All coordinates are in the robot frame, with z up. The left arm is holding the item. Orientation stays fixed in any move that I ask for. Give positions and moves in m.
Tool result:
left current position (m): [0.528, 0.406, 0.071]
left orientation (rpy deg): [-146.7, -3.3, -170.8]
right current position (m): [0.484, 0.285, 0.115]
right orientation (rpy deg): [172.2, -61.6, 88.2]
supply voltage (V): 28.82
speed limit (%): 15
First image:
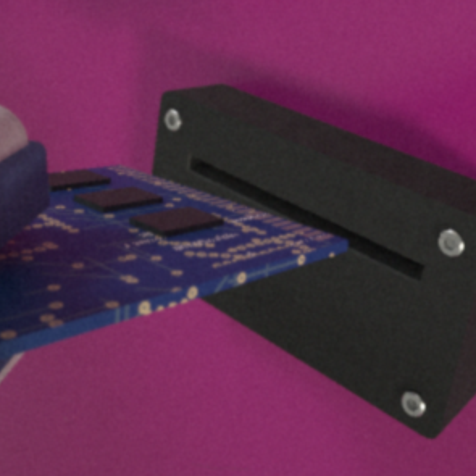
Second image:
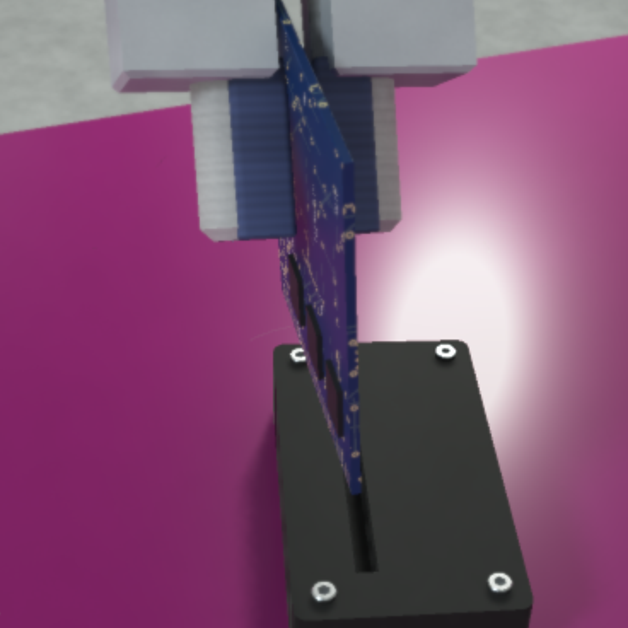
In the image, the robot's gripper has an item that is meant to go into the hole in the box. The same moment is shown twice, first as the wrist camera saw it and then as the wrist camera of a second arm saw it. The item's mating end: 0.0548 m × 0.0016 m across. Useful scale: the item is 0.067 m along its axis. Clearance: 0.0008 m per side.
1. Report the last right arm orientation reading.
[172.2, -61.6, 88.2]
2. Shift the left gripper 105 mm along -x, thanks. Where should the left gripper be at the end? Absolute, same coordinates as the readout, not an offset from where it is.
[0.423, 0.406, 0.071]
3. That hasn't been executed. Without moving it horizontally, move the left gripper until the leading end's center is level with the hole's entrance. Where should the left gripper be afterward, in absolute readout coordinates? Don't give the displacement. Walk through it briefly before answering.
Now at [0.528, 0.406, 0.071]
Move by [0.000, 0.000, -0.020]
x: 0.528 + 0.000 = 0.528
y: 0.406 + 0.000 = 0.406
z: 0.071 - 0.020 = 0.051
Final answer: [0.528, 0.406, 0.051]
